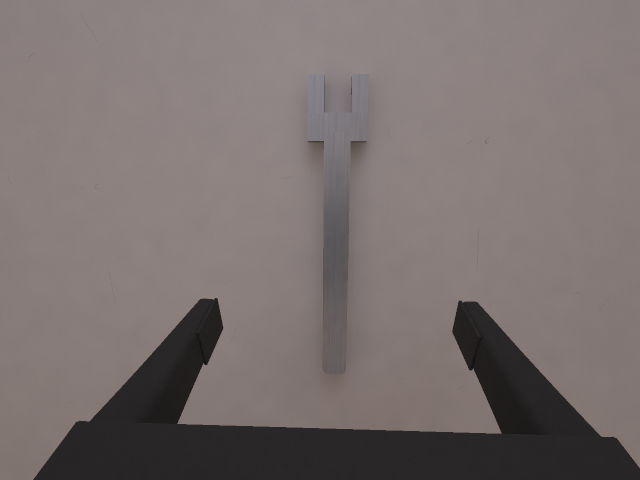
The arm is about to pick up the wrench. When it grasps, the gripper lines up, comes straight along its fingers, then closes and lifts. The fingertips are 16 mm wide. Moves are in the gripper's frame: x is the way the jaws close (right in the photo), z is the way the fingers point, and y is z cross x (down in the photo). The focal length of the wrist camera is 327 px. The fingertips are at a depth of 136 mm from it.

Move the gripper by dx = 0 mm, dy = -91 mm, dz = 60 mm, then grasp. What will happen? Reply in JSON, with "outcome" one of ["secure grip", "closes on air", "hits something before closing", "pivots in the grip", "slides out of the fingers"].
{"outcome": "closes on air"}

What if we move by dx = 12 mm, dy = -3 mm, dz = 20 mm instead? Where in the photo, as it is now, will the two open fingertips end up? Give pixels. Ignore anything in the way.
[258, 280] and [469, 282]

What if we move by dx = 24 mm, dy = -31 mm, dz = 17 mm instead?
[276, 228] and [514, 229]

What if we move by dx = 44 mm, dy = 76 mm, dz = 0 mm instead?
[326, 430] and [518, 435]

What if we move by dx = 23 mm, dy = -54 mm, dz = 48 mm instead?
[282, 158] and [491, 156]
